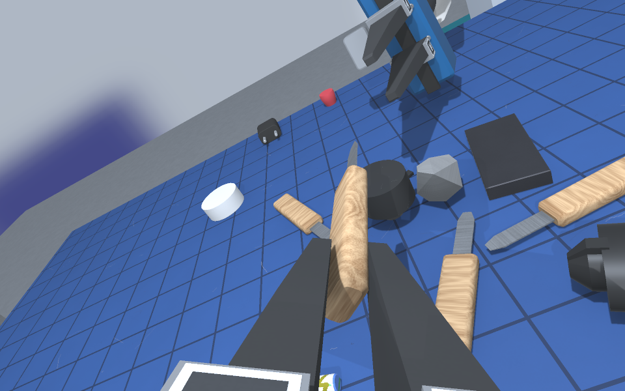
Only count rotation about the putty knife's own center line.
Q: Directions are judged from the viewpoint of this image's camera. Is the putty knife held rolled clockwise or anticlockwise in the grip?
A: Clockwise

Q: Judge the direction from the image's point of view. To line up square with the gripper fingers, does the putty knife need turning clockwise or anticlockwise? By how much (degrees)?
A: Anticlockwise, 19°
